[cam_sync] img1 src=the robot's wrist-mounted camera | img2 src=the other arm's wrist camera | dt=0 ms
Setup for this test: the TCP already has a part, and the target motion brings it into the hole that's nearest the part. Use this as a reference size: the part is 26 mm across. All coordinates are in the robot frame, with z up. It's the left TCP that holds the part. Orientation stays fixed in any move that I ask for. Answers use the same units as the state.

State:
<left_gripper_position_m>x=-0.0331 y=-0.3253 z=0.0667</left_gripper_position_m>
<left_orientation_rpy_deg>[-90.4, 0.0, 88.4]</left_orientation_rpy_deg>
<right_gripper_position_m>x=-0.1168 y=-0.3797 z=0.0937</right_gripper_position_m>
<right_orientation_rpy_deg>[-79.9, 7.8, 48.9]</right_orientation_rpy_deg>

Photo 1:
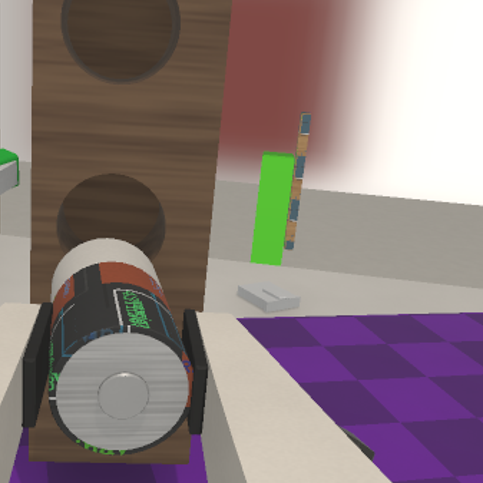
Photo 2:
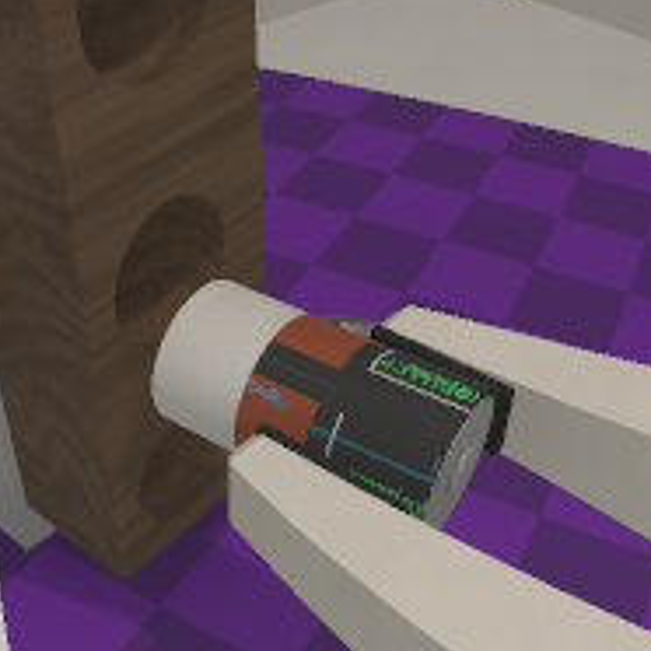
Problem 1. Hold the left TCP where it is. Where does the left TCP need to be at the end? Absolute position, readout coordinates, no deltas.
x=-0.0331 y=-0.3253 z=0.0667
